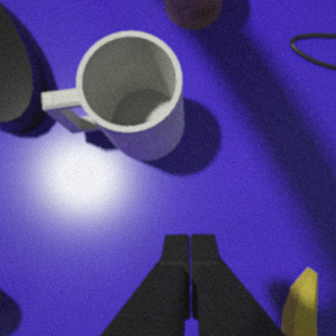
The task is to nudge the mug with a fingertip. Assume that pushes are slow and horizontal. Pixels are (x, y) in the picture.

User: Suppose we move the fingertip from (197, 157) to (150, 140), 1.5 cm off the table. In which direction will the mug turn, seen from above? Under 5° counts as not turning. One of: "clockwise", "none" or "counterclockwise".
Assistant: clockwise
